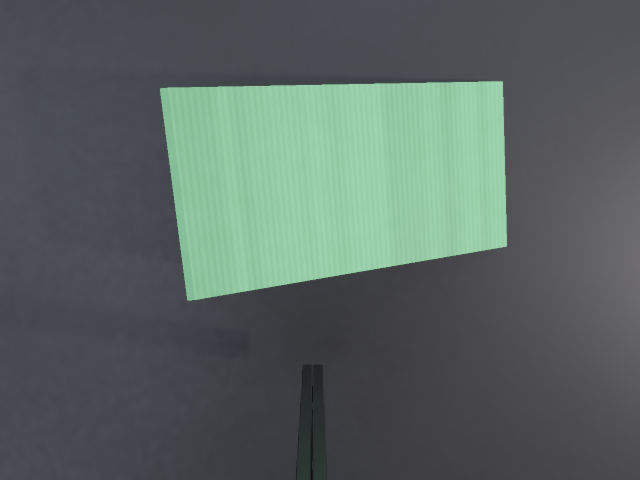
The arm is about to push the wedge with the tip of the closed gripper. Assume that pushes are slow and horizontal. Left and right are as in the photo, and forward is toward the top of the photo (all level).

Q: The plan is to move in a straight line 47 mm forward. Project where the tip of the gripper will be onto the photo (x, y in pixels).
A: (313, 233)

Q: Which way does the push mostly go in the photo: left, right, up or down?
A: up

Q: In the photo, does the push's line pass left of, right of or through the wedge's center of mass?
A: Through it

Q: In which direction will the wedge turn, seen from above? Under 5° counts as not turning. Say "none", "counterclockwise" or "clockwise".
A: none

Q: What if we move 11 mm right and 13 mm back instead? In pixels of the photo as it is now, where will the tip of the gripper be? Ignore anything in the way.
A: (346, 416)
